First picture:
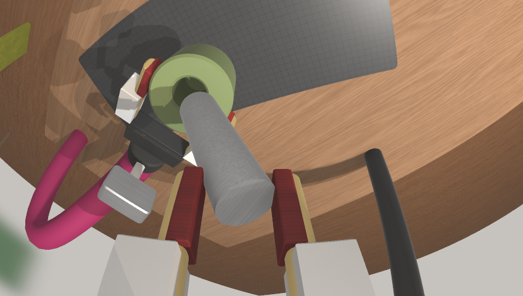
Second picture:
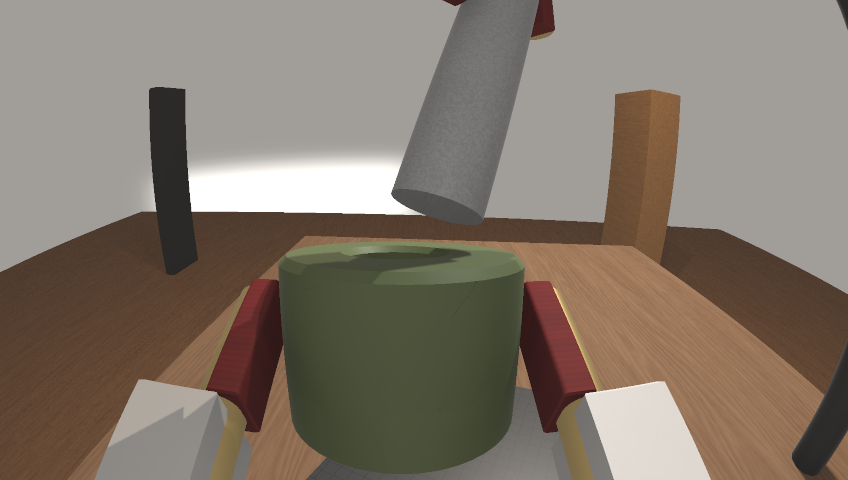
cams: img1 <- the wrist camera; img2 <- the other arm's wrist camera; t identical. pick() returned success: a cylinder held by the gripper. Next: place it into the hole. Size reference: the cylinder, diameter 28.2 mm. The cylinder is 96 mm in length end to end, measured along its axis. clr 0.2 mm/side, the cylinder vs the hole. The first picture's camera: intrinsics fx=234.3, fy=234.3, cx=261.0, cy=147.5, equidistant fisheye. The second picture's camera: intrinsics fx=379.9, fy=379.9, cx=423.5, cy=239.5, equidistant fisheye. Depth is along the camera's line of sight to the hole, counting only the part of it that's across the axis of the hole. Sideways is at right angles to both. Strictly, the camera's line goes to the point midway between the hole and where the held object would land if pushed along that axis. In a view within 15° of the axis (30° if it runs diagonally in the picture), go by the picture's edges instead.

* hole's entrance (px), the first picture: (188, 95)
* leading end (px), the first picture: (198, 109)
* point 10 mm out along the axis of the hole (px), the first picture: (185, 100)
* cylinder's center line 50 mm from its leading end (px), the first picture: (216, 146)
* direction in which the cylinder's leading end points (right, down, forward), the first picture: [-0.42, -0.54, 0.73]
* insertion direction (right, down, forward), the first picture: [-0.06, -0.57, 0.82]
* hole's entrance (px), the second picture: (396, 251)
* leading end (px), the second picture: (436, 208)
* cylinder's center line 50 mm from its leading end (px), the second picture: (479, 72)
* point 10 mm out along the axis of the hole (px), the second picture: (396, 217)
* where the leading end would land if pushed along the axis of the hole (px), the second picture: (435, 251)
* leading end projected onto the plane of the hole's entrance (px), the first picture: (201, 102)
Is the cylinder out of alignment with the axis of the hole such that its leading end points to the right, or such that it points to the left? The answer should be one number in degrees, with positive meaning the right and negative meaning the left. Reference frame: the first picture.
-19.2
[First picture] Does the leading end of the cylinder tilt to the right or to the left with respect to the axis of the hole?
left
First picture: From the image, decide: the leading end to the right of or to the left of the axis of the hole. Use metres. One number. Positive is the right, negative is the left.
+0.0117
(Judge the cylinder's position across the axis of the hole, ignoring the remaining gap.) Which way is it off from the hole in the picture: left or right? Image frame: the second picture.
Right
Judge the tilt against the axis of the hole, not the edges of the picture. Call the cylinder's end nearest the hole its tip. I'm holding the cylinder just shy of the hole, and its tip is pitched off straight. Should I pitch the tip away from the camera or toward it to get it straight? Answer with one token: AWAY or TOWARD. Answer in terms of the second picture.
AWAY
